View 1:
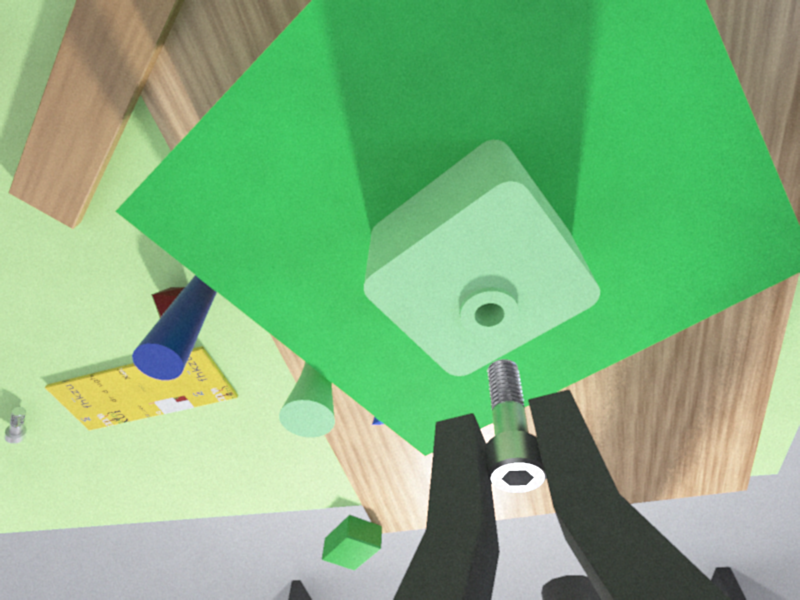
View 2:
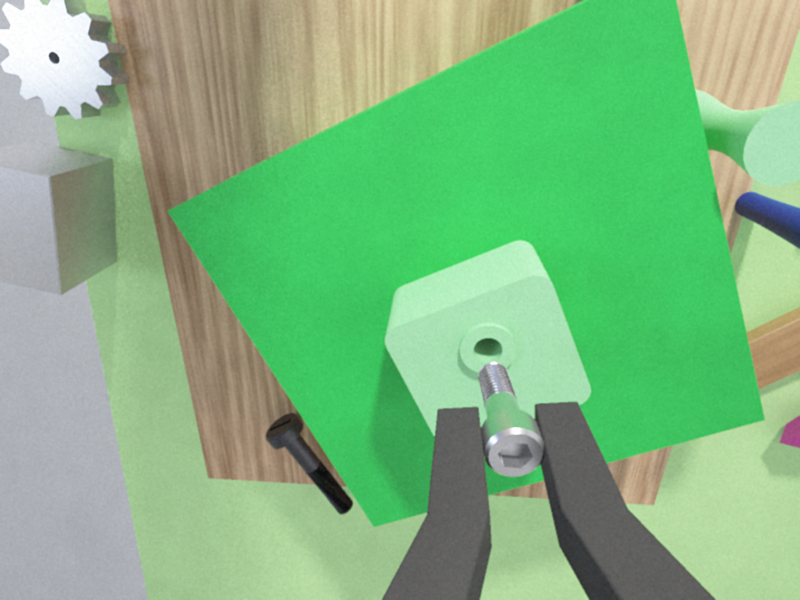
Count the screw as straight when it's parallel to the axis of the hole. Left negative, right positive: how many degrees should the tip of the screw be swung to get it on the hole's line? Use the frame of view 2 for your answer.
3°
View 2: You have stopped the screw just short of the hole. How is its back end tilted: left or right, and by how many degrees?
Right, 3°
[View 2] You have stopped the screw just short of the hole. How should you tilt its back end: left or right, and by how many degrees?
Left, 3°
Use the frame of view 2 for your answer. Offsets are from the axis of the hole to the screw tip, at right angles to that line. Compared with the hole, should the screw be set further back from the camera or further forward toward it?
Further back
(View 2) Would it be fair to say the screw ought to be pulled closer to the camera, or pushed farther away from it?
pushed
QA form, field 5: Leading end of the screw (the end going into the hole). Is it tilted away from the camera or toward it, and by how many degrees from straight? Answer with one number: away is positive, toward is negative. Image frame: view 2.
2°
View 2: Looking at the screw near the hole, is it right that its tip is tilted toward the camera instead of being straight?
No
